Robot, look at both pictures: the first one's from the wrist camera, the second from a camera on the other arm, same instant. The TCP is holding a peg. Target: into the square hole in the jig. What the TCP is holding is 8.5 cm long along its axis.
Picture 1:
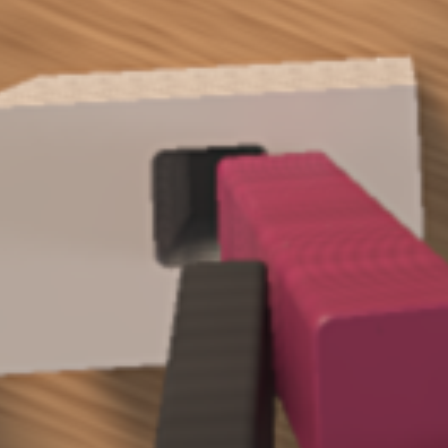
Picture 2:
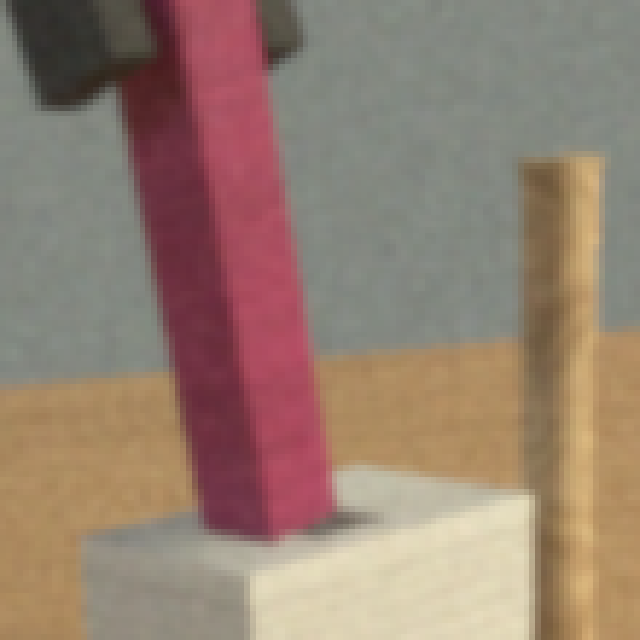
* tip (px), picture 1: [275, 210]
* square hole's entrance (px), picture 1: [212, 206]
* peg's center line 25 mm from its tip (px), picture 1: [302, 248]
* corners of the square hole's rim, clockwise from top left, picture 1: [149, 149], [269, 143], [275, 262], [154, 270]
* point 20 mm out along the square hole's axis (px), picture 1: [193, 236]
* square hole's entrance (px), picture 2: [314, 520]
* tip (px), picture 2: [270, 520]
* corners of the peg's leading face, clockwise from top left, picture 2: [197, 532], [269, 495], [342, 508], [270, 547]
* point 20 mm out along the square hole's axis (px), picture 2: [310, 374]
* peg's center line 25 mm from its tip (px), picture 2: [237, 341]
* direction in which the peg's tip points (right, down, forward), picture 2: [0.18, 0.90, 0.40]
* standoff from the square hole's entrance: 1.4 mm
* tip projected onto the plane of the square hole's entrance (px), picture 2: [270, 530]
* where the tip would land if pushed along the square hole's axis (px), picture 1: [276, 208]
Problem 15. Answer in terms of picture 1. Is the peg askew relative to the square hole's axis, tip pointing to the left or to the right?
left
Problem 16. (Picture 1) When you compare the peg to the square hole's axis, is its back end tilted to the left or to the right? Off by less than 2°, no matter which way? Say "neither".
right
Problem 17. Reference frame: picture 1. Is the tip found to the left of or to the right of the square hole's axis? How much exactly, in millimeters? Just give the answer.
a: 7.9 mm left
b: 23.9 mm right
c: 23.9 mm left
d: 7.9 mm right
d
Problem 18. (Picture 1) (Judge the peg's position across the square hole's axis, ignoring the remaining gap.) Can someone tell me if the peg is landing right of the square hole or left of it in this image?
It's landing right of it.
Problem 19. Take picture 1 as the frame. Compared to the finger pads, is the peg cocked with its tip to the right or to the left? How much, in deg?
9° left
